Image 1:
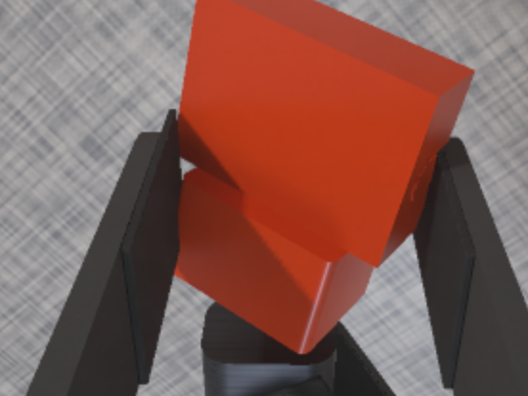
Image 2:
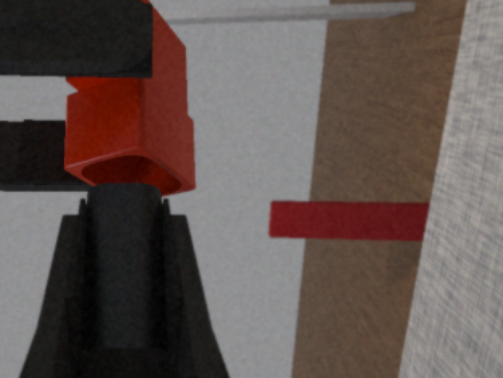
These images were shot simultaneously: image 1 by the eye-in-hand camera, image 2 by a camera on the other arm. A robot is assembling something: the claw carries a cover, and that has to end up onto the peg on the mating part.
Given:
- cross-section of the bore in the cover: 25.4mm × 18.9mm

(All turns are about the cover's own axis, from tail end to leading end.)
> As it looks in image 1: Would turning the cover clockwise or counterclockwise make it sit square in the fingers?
Counterclockwise
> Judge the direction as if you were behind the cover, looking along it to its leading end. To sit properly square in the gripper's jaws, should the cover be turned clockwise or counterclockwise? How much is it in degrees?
32 deg counterclockwise
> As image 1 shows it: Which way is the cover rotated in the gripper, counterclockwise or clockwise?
Clockwise
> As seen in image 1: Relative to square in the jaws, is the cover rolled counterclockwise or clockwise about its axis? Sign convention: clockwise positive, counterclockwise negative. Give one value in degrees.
+32
